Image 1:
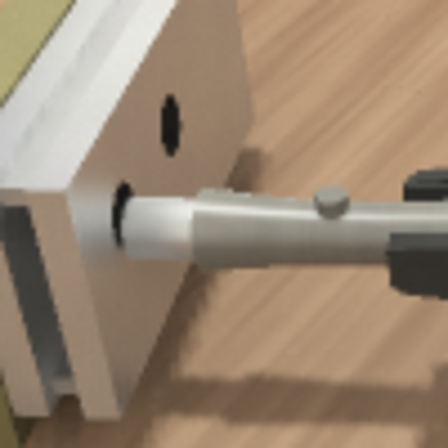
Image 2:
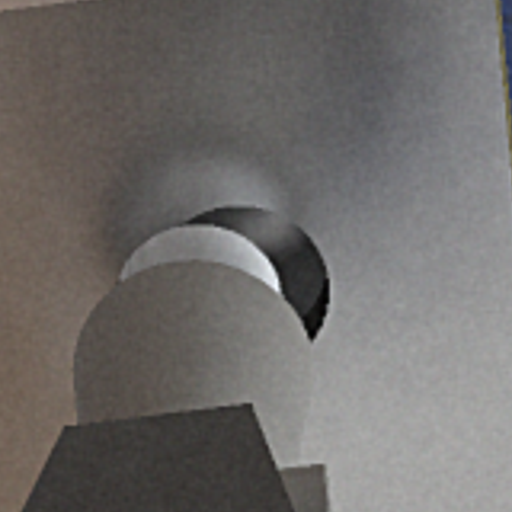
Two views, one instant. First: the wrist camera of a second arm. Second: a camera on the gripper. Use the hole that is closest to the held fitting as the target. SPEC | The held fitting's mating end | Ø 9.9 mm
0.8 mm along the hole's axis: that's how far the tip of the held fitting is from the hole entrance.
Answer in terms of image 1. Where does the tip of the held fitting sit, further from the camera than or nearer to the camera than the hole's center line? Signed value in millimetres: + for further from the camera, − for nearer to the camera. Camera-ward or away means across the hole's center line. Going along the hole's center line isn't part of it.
+1.4
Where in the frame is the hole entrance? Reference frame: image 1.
(124, 215)
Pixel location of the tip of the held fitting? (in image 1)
(131, 228)
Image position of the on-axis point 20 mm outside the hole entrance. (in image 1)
(247, 218)
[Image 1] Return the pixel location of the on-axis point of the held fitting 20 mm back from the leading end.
(254, 231)
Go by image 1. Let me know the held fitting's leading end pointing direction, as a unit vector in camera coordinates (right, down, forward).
[-0.99, -0.03, 0.14]
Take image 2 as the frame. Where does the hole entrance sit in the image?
(239, 292)
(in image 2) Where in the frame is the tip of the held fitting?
(198, 302)
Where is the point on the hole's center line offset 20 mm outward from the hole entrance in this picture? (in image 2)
(235, 419)
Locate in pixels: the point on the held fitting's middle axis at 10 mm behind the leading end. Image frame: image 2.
(194, 362)
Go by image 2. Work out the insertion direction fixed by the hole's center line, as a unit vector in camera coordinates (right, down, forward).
[0.03, -0.37, 0.93]
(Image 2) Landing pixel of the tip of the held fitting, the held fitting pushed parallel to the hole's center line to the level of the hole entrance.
(198, 297)
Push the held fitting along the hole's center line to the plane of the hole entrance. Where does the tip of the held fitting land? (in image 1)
(127, 228)
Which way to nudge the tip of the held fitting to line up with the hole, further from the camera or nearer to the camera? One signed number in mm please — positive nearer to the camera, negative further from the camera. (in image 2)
+0.5
